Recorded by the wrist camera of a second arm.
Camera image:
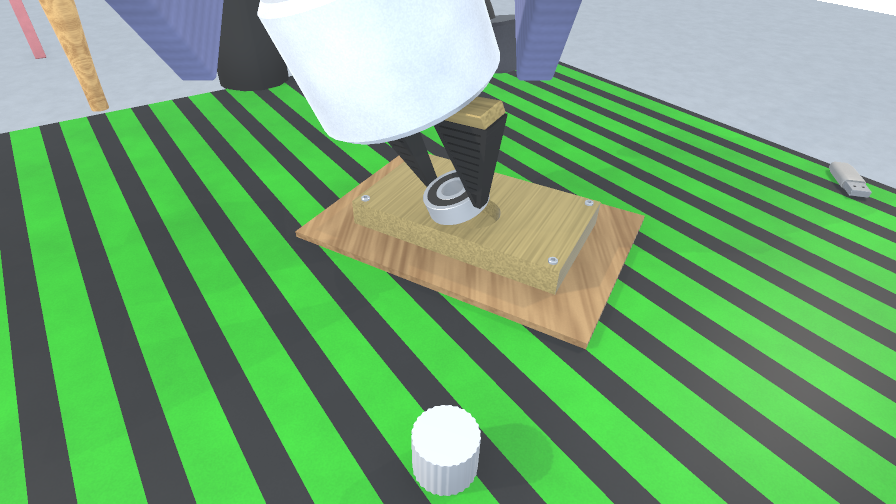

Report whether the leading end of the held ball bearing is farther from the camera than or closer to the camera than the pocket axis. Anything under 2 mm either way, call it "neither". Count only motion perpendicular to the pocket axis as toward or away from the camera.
closer

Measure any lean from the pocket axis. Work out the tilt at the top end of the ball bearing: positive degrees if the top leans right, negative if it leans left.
-21°

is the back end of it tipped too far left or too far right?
left

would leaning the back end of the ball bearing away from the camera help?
yes

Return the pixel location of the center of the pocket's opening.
[470, 211]

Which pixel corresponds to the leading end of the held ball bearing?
[459, 203]

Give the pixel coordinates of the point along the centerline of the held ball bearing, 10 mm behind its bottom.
[453, 189]

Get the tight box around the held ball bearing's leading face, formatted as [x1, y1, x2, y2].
[430, 183, 489, 225]

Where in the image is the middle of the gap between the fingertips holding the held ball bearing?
[455, 194]

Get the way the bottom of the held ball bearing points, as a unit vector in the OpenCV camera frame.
[0.34, 0.70, 0.63]

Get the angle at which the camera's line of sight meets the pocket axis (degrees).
57°

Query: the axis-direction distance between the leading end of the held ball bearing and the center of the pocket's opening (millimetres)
11.9 mm

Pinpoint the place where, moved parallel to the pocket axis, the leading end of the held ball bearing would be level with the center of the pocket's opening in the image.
[458, 222]

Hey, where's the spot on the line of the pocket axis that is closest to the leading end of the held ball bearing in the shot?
[471, 193]

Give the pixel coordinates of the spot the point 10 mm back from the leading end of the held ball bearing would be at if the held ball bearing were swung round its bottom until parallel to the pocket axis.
[460, 187]

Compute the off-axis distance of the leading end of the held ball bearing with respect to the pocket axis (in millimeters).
12.8 mm
